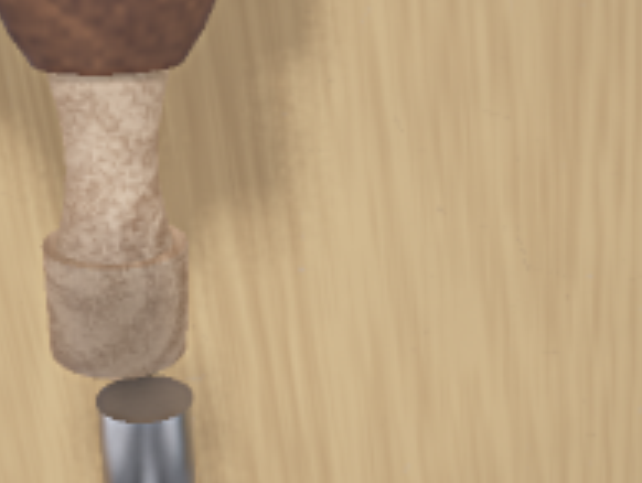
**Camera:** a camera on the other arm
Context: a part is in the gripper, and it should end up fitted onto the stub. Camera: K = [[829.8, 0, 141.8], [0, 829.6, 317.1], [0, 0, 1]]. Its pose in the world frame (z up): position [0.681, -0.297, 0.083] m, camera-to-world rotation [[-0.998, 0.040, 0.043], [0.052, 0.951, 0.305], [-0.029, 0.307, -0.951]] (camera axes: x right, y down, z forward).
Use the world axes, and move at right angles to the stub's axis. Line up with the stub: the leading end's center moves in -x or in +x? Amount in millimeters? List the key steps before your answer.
Move right ≈ 2.3 mm, along [-1.00, -0.01, -0.07]
Move away from the camera ≈ -11.1 mm, along [0.07, -0.11, -0.99]
x: 2.3 × -1.0 + -11.1 × 0.07 = -3.1 mm
Answer: 3.1 mm -x
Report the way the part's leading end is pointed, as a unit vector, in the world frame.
[0.03, 0.99, -0.14]
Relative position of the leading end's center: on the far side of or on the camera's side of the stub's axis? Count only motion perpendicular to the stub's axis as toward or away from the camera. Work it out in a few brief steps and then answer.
Leading end at (119, 346), stub at (144, 397)
Gap along the axis ≈ 0.5 mm
Pushed straight on, it lands at (119, 350)
Its miss has a component of 48.8 px away from the camera
Scale that way ≈ 4.41 px/mm
Offset = 48.8 / 4.41 = 11.1 mm
Answer: Far side
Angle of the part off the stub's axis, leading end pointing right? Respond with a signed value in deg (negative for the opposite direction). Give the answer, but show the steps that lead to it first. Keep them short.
Leading end at (119, 346)
30 mm back along its center line: (108, 68)
If it were straight, that would be at (98, 66)
The difference has a component of 9.4 px right
At about 10.44 px/mm, that's 9.4 / 10.44 = 0.9 mm
Its tail end leans asin(0.9 / 30) = 2° that way, so its leading end points left
Answer: -2
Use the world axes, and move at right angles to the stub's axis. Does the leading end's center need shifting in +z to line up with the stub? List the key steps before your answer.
Move right ≈ 2.3 mm, along [-1.00, -0.01, -0.07]
Move away from the camera ≈ -11.1 mm, along [0.07, -0.11, -0.99]
z: 2.3 × -0.07 + -11.1 × -0.99 = 10.8 mm
Answer: Yes
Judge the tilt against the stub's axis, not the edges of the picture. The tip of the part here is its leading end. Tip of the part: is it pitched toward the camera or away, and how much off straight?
Away, 2°
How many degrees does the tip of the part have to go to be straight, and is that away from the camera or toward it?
2°, toward the camera
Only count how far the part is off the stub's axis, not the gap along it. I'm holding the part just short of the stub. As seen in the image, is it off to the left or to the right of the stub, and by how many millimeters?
To the left, 2.3 mm
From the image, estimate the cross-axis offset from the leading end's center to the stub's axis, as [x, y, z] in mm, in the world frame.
[-3.0, 1.2, 10.8]
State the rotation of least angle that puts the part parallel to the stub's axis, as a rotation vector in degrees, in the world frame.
[2, 0, 2]
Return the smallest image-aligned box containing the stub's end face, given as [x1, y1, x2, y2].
[95, 374, 193, 423]
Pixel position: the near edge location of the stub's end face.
(146, 423)
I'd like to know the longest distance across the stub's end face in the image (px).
98
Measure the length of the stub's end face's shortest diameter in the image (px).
48
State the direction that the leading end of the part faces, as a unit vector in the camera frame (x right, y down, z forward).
[0.02, 0.90, 0.44]
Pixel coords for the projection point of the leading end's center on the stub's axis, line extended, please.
(144, 393)
